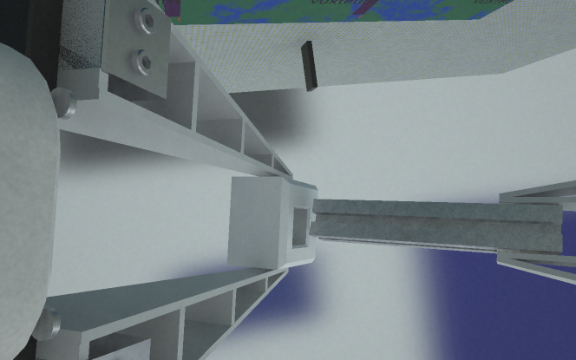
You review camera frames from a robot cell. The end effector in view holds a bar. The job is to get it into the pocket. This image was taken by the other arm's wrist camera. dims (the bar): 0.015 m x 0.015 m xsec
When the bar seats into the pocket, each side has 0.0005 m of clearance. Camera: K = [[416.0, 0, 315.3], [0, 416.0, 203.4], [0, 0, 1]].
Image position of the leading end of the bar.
(318, 220)
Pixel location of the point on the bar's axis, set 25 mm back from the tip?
(376, 223)
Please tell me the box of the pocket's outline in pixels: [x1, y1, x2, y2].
[293, 207, 309, 246]
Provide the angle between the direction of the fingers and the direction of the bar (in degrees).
0
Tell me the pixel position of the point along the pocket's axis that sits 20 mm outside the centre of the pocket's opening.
(346, 229)
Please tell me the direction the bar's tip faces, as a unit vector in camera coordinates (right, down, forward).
[-0.90, -0.03, 0.43]
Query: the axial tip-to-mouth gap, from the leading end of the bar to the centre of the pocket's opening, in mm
7.6
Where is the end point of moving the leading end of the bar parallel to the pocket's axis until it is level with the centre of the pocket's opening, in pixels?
(302, 219)
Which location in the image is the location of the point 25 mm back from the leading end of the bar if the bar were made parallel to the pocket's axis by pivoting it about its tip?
(377, 222)
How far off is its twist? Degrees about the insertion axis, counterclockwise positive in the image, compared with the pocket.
-11
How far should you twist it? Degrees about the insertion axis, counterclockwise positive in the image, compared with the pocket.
+11
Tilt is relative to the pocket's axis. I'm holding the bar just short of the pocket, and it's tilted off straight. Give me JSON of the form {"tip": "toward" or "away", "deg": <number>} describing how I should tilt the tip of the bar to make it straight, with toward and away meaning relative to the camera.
{"tip": "toward", "deg": 4}
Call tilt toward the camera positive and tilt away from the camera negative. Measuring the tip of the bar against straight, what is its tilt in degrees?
-4°
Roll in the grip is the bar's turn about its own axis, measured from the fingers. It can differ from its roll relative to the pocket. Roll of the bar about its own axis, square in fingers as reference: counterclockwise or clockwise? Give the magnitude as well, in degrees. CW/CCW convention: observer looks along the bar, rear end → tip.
0°
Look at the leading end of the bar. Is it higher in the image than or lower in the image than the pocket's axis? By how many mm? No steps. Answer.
3.0 mm higher
